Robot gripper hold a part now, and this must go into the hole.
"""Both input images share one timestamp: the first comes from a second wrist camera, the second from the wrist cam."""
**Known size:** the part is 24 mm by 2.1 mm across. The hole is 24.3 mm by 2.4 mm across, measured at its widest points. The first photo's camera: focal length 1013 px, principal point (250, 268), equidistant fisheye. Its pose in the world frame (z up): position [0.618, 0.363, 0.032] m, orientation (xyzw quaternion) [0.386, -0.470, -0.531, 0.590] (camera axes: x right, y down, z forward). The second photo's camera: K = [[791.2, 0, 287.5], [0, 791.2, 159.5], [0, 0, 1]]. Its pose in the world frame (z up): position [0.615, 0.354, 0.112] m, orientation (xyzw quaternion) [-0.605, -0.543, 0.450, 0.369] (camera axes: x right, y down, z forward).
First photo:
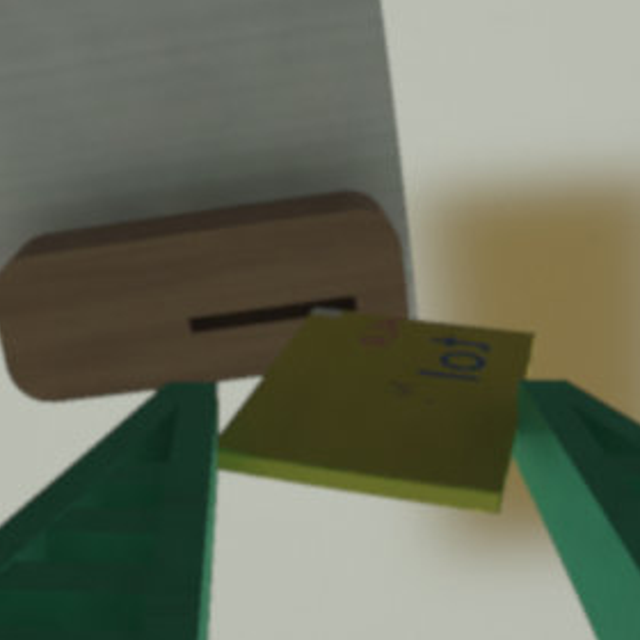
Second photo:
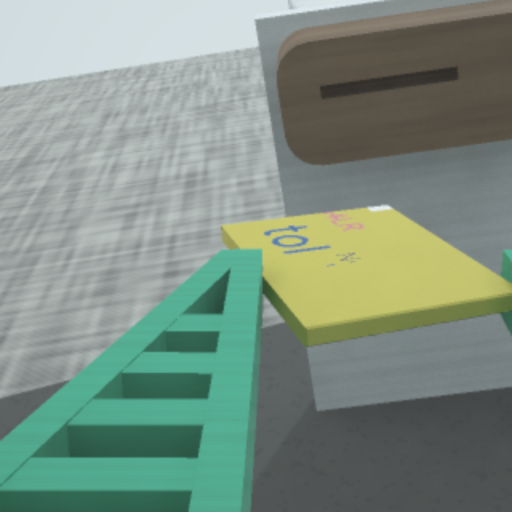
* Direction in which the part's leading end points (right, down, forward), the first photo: [0.33, -0.33, 0.89]
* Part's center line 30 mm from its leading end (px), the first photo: (356, 470)
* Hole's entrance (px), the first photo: (273, 314)
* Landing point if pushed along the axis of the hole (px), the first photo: (381, 244)
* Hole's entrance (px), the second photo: (389, 83)
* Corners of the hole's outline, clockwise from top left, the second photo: (319, 86), (457, 66), (458, 79), (321, 99)
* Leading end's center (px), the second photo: (306, 221)
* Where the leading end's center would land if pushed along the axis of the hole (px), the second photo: (301, 139)
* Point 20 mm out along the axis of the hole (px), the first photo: (275, 363)
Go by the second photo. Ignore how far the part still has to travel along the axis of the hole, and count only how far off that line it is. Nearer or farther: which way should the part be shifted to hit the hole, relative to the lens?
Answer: Nearer
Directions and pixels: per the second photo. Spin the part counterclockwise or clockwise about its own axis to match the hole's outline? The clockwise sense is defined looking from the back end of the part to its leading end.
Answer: Counterclockwise
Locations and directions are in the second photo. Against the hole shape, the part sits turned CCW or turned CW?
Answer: CW
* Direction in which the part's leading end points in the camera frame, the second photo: [-0.33, -0.23, 0.92]
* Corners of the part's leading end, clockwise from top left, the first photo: (315, 307), (535, 332), (533, 350), (315, 324)
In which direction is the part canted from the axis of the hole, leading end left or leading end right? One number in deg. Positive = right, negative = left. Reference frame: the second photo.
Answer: -19
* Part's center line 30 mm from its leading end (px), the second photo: (410, 310)
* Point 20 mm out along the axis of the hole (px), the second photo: (405, 113)
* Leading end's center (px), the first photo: (423, 328)
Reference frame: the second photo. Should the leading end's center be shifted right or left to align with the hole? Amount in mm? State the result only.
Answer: Right, 17.6 mm
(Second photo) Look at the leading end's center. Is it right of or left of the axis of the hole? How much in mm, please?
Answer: Left, 17.6 mm
